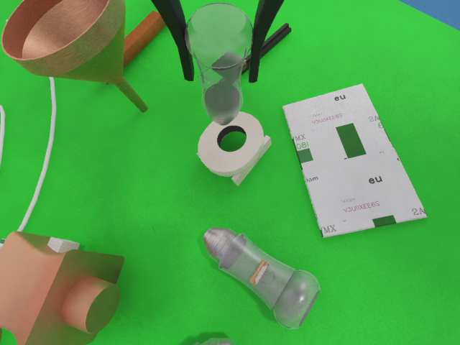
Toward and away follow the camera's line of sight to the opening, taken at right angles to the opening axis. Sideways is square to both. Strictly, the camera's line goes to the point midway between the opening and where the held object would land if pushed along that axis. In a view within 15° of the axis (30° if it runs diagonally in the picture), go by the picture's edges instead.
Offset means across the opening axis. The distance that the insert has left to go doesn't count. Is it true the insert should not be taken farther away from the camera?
Yes
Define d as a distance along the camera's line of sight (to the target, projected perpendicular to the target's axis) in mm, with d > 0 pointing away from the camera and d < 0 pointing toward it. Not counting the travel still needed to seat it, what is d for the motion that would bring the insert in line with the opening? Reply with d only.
-6.0
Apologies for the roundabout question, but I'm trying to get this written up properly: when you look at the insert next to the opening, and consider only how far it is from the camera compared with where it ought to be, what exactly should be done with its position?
Move it closer to the camera
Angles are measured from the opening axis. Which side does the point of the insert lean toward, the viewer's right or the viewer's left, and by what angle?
The viewer's left, 13.0°
